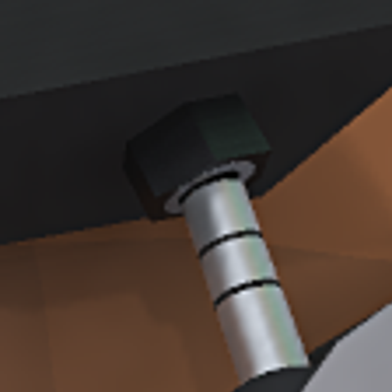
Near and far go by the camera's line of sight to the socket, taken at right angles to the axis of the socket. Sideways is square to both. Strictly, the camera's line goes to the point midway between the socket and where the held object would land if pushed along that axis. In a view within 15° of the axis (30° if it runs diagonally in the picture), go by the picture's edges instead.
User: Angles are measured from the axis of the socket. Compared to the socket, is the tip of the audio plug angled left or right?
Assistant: Right.
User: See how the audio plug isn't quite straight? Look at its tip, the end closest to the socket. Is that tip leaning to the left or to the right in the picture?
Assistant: Right
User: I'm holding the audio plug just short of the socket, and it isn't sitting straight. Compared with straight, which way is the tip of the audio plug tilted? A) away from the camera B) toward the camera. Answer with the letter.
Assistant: A
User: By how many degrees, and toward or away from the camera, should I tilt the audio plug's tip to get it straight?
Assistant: 9 degrees, toward the camera.
